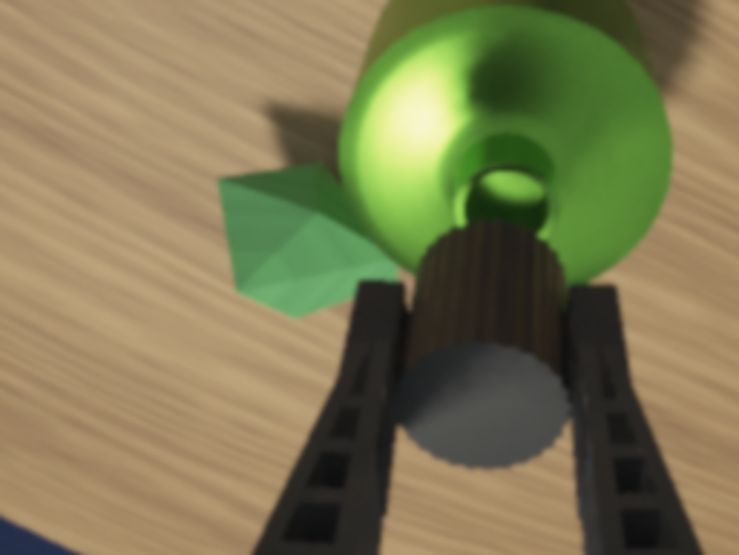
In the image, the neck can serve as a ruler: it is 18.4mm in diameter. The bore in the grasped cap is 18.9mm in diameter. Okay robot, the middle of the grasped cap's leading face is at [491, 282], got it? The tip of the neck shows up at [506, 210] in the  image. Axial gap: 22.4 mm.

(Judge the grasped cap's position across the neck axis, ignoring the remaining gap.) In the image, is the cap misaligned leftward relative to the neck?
Yes
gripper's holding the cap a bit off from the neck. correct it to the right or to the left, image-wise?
to the right
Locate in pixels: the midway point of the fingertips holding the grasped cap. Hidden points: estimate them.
[487, 313]
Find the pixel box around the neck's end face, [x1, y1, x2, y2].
[453, 163, 559, 254]
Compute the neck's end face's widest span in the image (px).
106
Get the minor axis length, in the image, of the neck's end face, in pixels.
91
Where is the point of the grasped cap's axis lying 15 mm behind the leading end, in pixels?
[486, 344]
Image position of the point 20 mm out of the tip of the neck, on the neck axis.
[505, 276]
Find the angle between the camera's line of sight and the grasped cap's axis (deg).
35.9
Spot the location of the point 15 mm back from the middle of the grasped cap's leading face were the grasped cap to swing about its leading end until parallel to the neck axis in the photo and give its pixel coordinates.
[489, 342]
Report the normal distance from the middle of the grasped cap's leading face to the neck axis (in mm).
2.3
